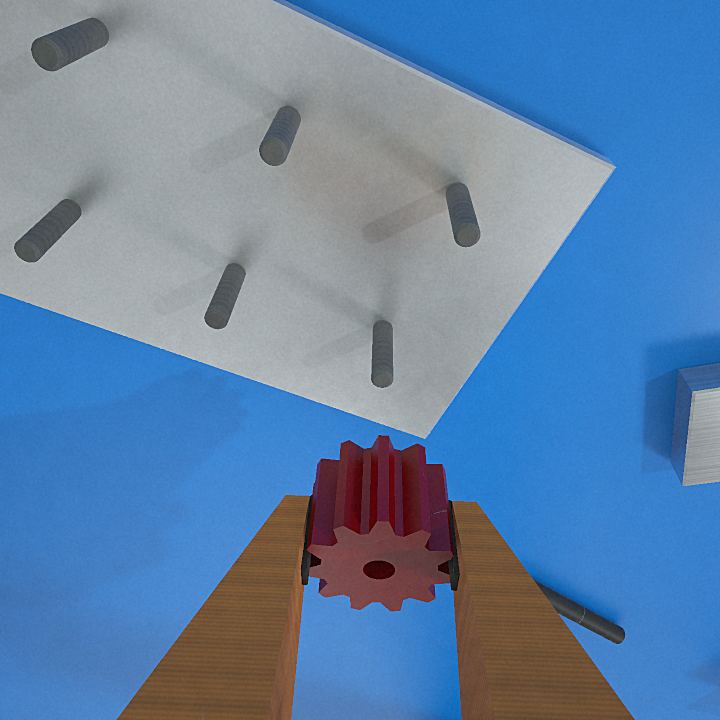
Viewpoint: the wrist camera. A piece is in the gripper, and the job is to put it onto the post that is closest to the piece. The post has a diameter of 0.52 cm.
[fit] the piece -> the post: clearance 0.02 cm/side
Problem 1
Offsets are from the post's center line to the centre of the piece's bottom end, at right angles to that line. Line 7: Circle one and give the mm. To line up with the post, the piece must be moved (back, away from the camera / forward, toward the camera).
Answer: Forward, toward the camera, 2.4 mm

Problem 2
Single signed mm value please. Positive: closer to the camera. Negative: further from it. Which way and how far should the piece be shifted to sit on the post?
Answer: 2.4
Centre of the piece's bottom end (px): [380, 483]
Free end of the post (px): [382, 381]
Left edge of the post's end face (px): [373, 380]
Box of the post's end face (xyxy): [373, 374, 390, 387]
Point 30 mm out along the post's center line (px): [381, 479]
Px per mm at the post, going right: 4.3
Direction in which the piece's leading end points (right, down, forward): [0.04, -0.60, 0.80]
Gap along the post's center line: 29.0 mm
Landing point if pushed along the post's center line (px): [381, 388]
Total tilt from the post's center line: 0 degrees
